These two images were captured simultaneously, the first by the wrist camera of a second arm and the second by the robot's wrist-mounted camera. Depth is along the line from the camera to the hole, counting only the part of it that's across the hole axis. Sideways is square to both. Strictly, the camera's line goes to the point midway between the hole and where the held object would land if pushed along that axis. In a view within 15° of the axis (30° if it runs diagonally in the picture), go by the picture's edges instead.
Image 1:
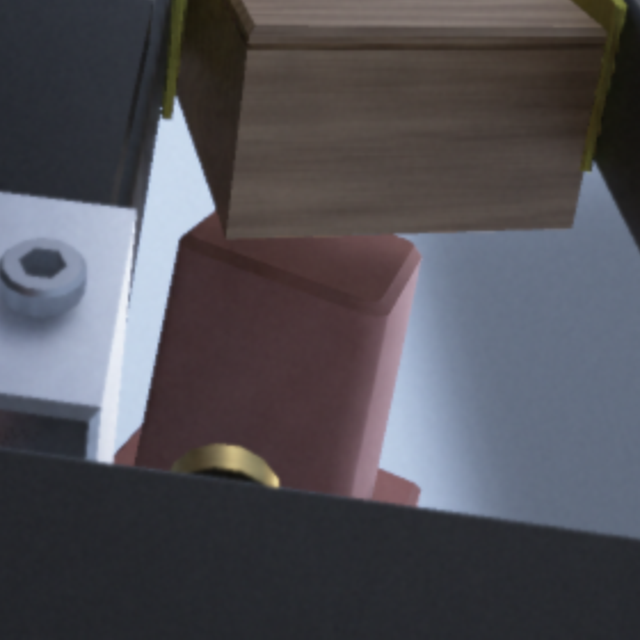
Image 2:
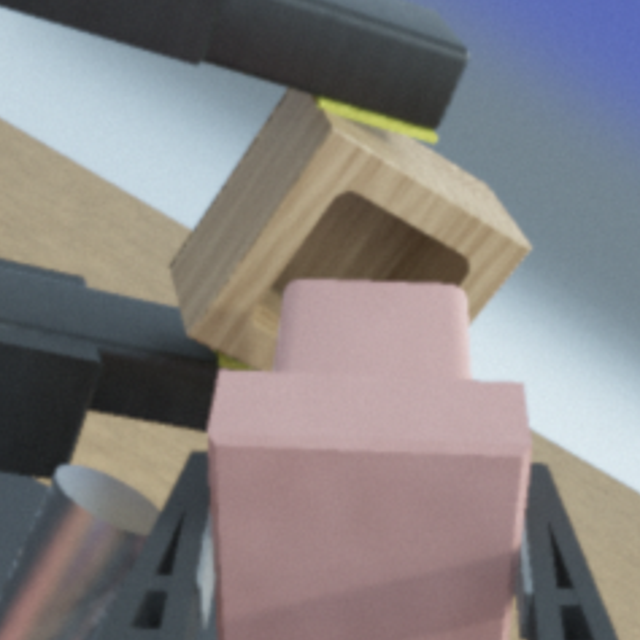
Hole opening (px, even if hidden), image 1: (345, 137)
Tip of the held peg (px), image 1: (306, 238)
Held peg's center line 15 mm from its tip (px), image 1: (283, 352)
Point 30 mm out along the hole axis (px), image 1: (316, 339)
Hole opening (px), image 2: (362, 292)
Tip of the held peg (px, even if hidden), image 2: (373, 356)
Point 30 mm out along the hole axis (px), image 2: (412, 395)
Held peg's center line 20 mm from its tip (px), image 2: (370, 432)
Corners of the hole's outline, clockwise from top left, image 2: (343, 184), (477, 263), (379, 389), (245, 322)
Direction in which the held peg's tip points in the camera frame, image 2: [0.01, -0.60, 0.80]
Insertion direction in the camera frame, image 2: [-0.25, -0.58, 0.78]
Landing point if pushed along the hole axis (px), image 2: (351, 308)
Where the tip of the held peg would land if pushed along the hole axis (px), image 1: (320, 137)
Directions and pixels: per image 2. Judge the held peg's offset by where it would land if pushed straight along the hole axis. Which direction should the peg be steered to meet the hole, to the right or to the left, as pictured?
It should be steered to the right.
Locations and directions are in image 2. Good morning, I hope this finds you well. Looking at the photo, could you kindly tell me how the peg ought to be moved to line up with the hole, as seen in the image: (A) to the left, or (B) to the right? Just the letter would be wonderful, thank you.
B
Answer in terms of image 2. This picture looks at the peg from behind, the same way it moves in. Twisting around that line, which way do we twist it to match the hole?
Clockwise.
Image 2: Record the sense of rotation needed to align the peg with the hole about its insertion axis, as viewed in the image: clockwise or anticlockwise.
clockwise
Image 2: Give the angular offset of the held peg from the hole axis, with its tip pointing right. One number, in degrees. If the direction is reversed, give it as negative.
14
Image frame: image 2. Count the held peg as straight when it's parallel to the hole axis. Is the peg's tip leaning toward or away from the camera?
It's leaning away from the camera.
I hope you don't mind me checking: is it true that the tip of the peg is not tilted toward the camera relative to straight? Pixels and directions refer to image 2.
Yes
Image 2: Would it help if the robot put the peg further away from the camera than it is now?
No
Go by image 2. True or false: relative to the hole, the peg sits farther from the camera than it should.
True
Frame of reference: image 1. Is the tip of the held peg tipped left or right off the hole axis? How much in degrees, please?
3° right
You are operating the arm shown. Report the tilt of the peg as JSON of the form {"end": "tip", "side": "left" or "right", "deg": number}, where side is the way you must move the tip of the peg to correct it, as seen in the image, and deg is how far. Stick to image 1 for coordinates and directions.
{"end": "tip", "side": "left", "deg": 3}
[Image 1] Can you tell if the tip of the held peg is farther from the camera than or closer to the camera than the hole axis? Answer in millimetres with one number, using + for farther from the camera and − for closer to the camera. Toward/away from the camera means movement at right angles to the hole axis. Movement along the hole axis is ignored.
-1.1
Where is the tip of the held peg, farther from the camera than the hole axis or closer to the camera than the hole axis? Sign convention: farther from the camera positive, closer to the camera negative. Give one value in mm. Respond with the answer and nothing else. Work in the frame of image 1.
-1.1
